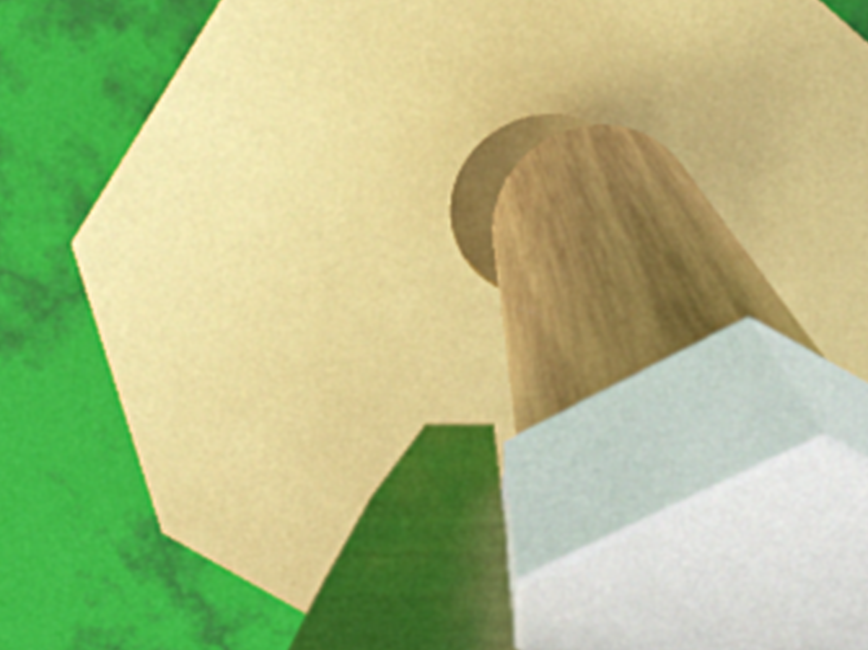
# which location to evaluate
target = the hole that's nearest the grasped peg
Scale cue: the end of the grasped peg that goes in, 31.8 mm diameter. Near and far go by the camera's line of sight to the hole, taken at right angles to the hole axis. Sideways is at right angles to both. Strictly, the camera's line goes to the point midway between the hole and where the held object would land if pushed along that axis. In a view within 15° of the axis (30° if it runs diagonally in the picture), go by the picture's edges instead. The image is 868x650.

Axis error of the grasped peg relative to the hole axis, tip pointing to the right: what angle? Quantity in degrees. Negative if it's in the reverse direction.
+1
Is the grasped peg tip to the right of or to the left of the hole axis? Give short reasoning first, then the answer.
Tip at (593, 223), hole at (544, 209)
Gap along the axis ≈ 21.7 mm
Pushed straight in, it lands at (575, 182)
Its miss has a component of 38.2 px to the right
Scale that way ≈ 5.8 px/mm
Offset = 38.2 / 5.8 = 6.6 mm
=> Right
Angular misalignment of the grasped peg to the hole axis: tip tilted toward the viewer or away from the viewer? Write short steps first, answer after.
If it were straight, the grasped peg would be seen about 21° from end-on
It's seen about 18° from end-on
Its tail end leans 21 - 18 = 3° toward the viewer, so its tip points away from the viewer
=> Away
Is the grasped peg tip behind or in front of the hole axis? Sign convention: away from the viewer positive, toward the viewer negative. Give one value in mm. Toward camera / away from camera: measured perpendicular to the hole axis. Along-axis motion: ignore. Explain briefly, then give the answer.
Tip at (593, 223), hole at (544, 209)
Gap along the axis ≈ 21.7 mm
Pushed straight in, it lands at (575, 182)
Its miss has a component of 13.1 px toward the viewer
Scale that way ≈ 5.43 px/mm
Offset = 13.1 / 5.43 = 2.4 mm
=> -2.4
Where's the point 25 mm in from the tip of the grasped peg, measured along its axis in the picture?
(613, 276)
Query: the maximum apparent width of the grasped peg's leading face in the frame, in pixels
180
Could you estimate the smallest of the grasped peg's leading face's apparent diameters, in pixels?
166
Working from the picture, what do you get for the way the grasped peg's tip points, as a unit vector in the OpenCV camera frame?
[0.03, -0.45, 0.89]
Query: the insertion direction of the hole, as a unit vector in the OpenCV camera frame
[0.00, -0.48, 0.88]
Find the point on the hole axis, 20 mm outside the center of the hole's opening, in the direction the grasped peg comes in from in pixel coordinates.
(557, 248)
